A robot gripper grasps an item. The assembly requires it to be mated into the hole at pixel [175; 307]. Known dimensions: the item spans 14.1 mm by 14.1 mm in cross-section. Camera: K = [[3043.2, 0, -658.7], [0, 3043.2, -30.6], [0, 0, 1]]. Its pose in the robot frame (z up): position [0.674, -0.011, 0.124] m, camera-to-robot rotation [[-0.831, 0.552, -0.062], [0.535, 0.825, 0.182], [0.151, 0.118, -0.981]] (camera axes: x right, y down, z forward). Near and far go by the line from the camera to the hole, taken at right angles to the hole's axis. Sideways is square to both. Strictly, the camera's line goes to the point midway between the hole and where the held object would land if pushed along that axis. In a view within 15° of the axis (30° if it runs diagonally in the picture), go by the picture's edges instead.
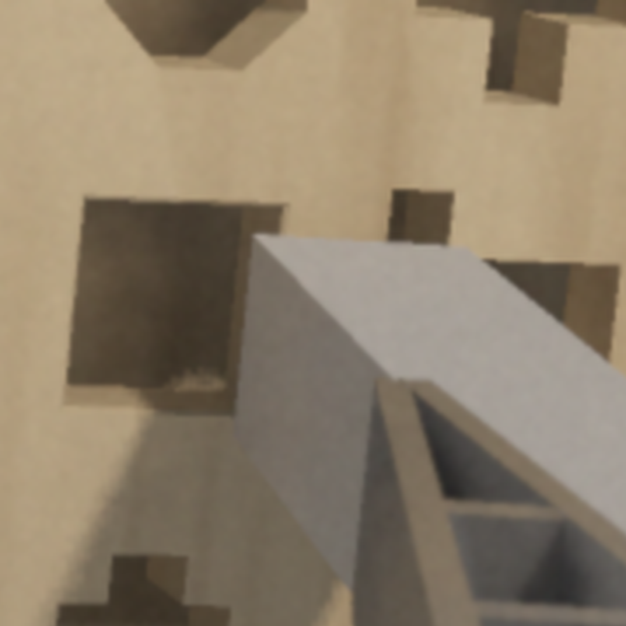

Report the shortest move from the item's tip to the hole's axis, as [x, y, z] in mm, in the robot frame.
[7.8, -7.0, 0.0]

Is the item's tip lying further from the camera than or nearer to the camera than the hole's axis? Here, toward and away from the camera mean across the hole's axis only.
Further

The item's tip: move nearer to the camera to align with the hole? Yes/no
Yes

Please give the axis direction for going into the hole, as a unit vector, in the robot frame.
[0.00, 0.00, -1.00]

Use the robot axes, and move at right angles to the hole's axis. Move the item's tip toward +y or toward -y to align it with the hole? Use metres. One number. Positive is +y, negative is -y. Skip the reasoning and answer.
-0.007

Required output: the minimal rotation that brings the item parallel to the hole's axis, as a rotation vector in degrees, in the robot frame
[-5, -11, 0]

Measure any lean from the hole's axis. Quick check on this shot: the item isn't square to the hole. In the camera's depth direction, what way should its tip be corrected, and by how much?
Toward the camera, 9.6°

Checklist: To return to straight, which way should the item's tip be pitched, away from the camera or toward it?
The tip should be pitched 9.6° toward the camera.

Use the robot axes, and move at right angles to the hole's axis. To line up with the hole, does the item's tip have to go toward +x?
Yes

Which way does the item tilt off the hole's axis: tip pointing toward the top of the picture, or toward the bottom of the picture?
Up

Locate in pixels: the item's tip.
[348, 341]

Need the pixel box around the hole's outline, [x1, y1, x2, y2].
[65, 199, 285, 413]

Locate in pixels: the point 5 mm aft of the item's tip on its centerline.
[369, 363]

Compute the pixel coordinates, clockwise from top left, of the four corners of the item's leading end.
[253, 234], [465, 247], [443, 448], [233, 435]

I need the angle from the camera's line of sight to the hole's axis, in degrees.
27.3

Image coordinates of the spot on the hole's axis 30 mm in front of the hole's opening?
[389, 422]

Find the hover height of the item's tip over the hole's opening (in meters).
0.005

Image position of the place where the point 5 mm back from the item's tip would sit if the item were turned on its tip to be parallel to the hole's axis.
[384, 360]

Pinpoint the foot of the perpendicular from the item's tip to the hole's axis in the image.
[204, 323]

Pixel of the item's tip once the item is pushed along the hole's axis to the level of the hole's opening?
[316, 326]
